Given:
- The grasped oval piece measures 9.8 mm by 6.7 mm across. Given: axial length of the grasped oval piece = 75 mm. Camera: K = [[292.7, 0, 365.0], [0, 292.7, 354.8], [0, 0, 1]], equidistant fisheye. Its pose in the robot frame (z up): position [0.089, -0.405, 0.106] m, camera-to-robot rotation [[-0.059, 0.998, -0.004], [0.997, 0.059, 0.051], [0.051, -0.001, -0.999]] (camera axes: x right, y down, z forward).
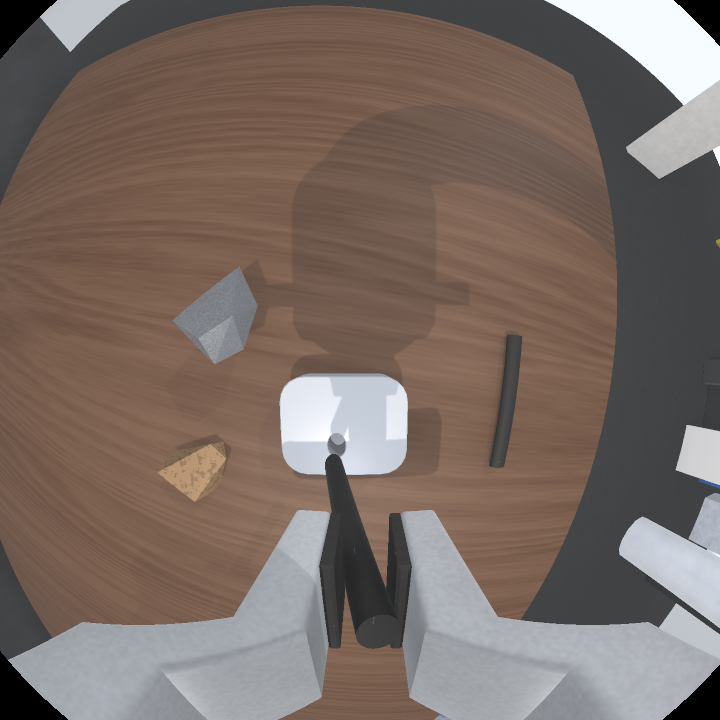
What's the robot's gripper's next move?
Tilt the grasped oval piece's tail end 7.5° left, pivoting on its tip. Shift the grasped oval piece 1.3 mm to the near side. Then guide it straight in.
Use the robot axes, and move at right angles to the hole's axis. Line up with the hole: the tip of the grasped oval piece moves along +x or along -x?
-x
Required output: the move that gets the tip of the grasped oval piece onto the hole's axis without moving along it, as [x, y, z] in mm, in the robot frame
[-1.3, 0.1, 0.0]
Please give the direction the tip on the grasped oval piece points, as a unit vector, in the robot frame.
[0.01, -0.13, -0.99]
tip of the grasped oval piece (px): [333, 465]
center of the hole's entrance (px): [336, 445]
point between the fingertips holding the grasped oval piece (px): [365, 557]
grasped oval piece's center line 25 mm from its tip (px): [340, 496]
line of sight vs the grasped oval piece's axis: 21.9°
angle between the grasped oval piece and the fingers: 10.5°
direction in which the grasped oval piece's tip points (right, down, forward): [-0.18, 0.00, 0.98]
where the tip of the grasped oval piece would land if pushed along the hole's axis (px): [336, 448]
